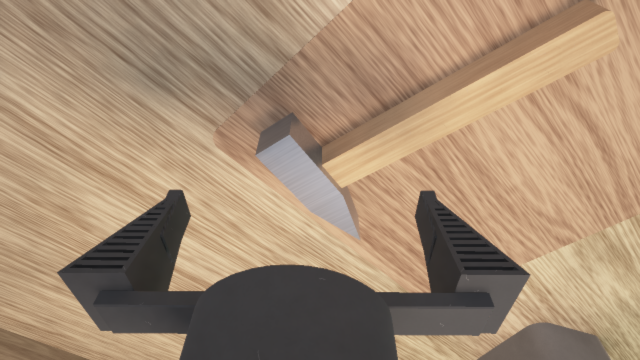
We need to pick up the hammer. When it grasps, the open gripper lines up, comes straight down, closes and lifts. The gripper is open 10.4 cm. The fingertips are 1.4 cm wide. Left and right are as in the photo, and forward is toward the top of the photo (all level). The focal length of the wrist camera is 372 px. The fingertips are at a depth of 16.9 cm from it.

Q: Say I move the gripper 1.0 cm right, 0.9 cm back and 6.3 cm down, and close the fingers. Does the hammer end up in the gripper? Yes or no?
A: No
